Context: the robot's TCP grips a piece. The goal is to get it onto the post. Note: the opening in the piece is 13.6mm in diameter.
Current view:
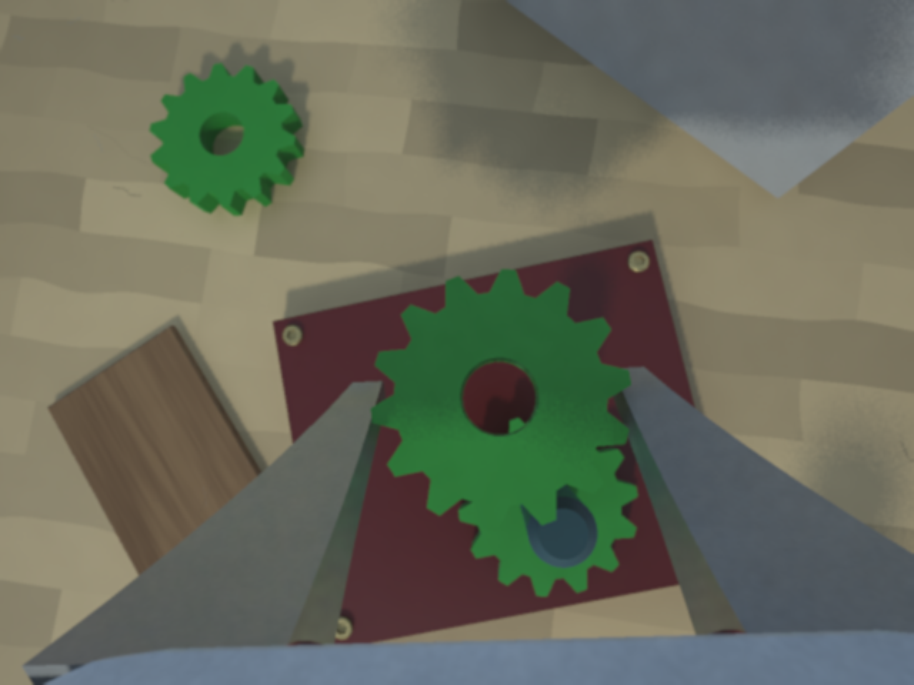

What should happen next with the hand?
Move the piece 11.9 mm to the right and 25.5 mm toward the bottom of the picture. Then slide it straight on.

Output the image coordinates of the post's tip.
x=563, y=533

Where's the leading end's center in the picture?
x=499, y=397

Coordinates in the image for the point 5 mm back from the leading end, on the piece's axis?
x=499, y=397

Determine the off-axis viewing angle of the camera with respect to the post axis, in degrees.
13

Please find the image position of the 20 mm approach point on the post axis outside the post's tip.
x=577, y=560

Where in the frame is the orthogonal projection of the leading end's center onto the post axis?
x=566, y=540

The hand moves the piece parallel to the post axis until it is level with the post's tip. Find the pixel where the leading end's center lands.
x=499, y=398
